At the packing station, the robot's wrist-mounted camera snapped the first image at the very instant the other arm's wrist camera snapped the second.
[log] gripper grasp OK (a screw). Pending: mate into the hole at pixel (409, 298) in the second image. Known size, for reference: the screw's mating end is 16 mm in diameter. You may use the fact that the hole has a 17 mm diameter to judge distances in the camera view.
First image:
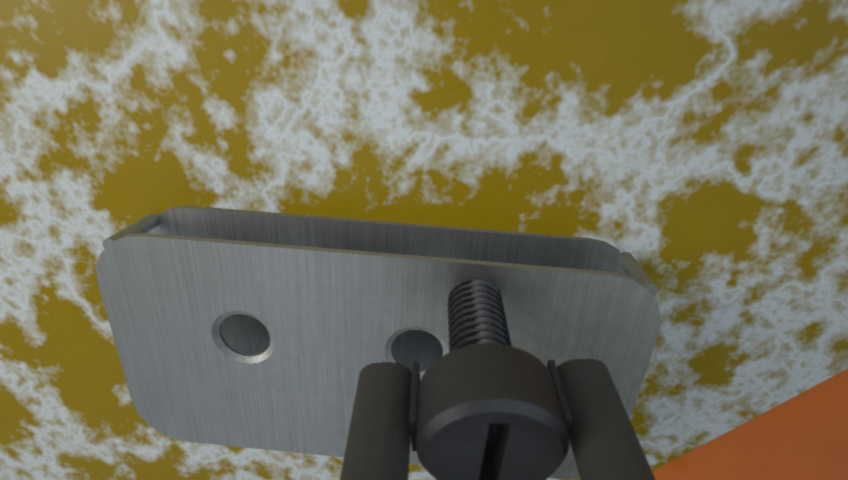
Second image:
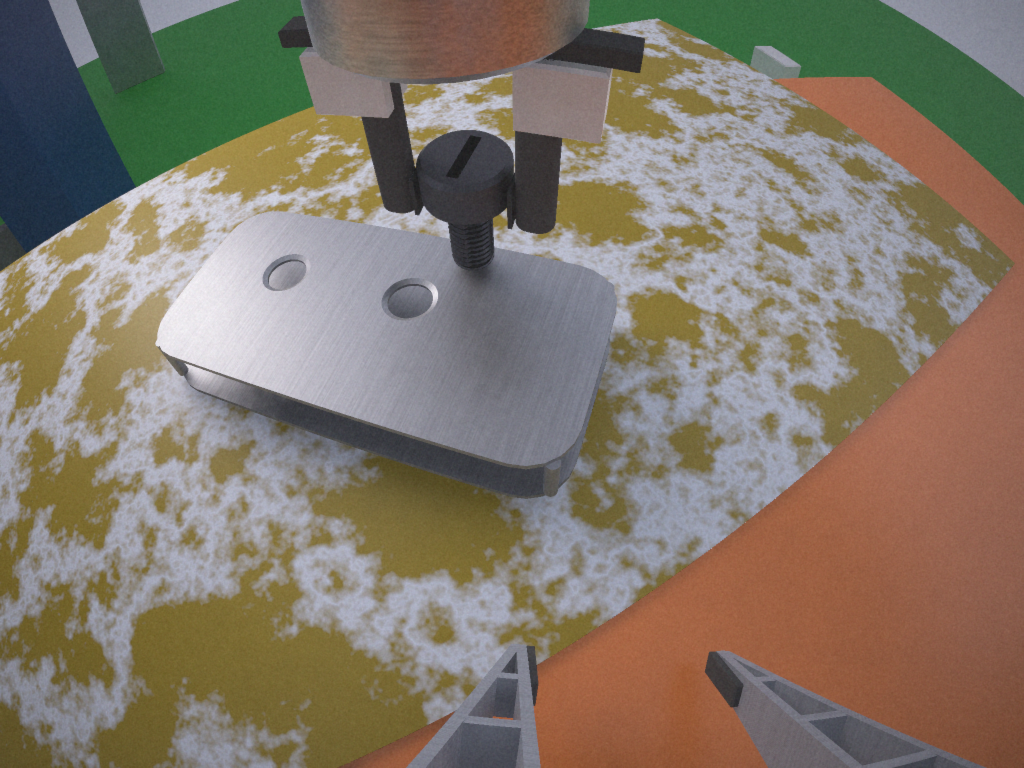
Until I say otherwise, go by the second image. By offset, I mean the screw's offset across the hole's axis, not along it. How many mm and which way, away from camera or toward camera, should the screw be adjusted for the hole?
13.2 mm toward the camera.
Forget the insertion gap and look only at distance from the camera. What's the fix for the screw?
Move it toward the camera.
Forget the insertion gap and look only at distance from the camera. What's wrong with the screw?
Too far from the camera.
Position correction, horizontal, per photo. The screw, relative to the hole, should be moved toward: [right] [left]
Left
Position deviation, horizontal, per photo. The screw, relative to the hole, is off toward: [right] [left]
Right
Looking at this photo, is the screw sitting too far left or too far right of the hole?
It's sitting too far right.
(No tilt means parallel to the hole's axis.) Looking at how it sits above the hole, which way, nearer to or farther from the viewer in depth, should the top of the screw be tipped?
Away from the viewer
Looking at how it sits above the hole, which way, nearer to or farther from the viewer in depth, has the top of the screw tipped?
Toward the viewer
